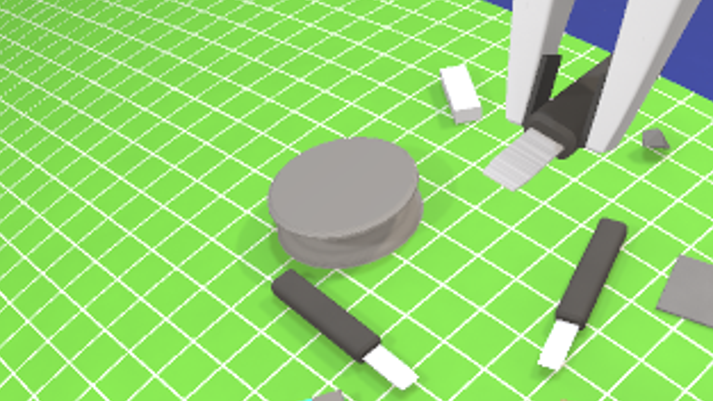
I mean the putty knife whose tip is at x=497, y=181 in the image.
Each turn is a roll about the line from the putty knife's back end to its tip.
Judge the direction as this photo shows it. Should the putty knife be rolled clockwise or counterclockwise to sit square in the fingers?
Counterclockwise

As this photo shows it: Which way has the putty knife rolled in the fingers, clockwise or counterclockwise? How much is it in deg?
Clockwise, 14°

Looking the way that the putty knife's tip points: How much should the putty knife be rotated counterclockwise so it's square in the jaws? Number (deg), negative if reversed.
-14
